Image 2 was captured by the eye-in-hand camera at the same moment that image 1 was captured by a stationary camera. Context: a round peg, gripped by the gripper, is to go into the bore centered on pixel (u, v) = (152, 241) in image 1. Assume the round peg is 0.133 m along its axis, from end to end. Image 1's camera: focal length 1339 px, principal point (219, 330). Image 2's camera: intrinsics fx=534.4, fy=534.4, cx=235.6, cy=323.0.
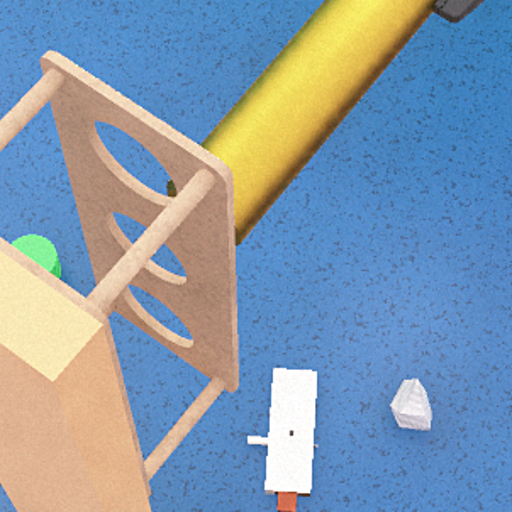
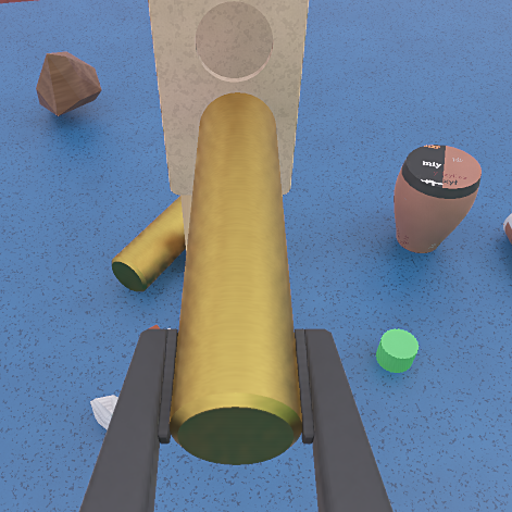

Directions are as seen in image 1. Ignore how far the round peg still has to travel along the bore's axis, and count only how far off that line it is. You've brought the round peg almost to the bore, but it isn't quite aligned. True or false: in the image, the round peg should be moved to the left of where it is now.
True

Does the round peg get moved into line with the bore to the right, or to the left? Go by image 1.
left

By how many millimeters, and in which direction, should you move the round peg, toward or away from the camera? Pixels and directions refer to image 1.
20.3 mm toward the camera

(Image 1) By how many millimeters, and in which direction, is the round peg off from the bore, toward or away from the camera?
20.3 mm away from the camera

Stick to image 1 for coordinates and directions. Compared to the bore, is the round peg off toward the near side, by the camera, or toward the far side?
Toward the far side, 20.3 mm.

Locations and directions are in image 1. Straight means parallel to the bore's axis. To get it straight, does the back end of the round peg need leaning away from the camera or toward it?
Away from the camera

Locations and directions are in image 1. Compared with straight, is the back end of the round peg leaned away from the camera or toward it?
Toward the camera
